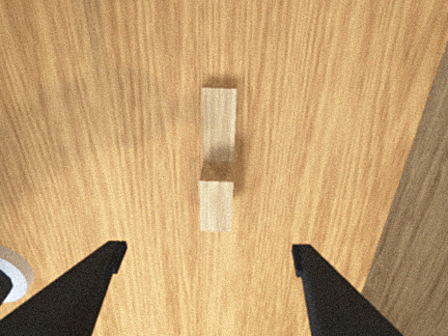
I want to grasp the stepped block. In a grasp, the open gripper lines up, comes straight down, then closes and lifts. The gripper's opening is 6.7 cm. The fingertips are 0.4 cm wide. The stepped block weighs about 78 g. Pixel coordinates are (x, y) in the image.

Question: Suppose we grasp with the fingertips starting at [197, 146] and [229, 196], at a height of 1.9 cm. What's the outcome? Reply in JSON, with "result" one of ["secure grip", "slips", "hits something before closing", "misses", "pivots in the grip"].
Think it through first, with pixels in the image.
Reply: Way in: a finger hits the stepped block at [230, 216].
Answer: {"result": "hits something before closing"}
